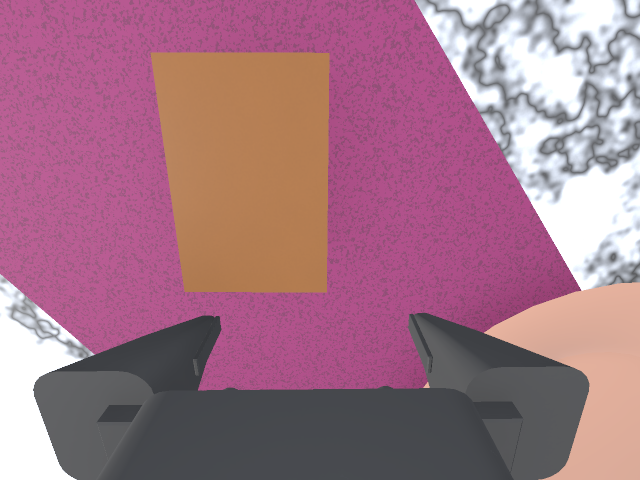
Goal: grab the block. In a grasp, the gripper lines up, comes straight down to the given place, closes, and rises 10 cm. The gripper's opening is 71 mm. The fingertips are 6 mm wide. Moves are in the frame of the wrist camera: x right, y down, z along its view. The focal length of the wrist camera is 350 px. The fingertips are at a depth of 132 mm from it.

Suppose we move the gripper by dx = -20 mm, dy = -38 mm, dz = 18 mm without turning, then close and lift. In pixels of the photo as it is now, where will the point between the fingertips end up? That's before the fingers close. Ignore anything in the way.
[269, 223]

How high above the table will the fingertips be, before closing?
11 mm

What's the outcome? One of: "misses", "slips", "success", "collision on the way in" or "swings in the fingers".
success
